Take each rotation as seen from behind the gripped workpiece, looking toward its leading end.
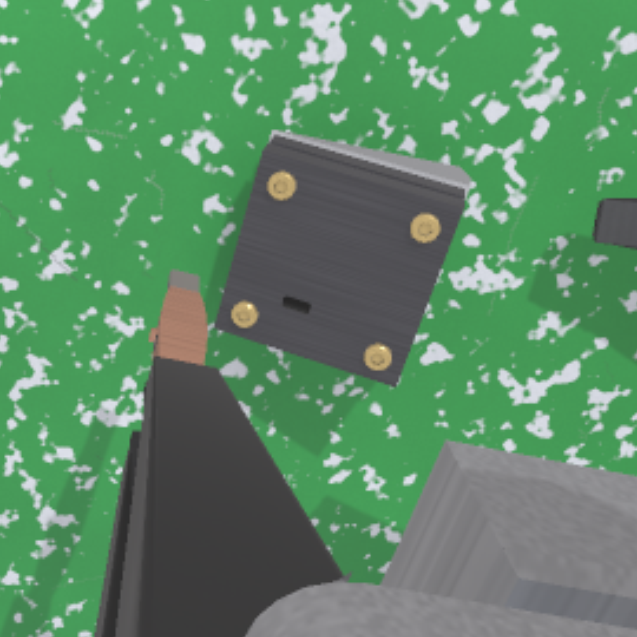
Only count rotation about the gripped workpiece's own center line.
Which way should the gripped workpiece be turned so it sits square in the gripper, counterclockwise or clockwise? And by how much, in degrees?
0 deg
